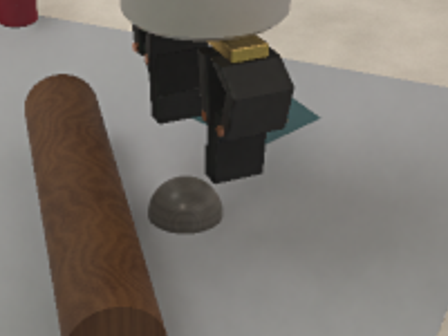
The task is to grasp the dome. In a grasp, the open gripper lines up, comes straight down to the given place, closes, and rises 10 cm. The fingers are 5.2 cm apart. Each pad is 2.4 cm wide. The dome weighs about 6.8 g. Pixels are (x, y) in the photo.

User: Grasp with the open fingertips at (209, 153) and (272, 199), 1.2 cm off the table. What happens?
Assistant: The fingers miss it, and close on air.
